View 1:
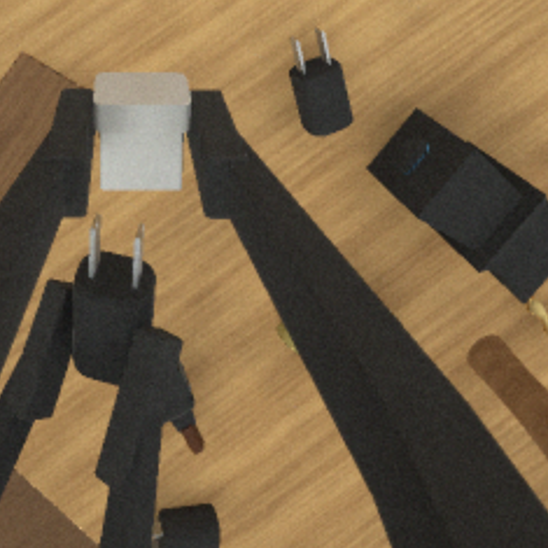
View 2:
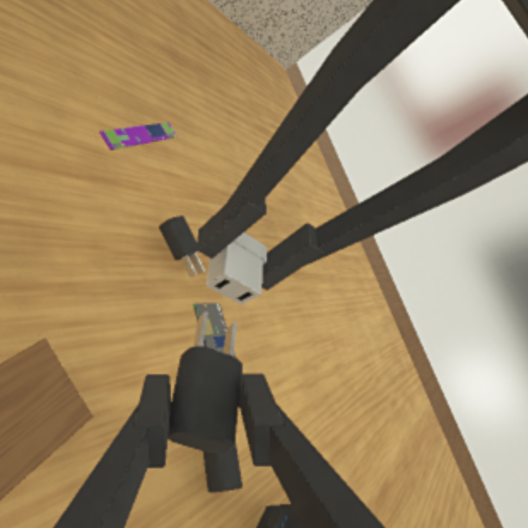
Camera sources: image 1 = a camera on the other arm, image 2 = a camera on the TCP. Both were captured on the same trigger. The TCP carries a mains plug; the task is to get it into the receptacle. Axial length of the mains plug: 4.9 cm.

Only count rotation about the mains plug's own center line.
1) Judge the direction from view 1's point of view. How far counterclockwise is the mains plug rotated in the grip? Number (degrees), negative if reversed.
23

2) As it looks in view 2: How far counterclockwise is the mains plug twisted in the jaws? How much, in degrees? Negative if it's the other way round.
-23

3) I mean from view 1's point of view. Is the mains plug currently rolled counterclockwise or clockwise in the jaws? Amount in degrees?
23 degrees counterclockwise

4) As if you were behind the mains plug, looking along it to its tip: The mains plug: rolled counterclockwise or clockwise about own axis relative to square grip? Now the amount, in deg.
23 degrees clockwise
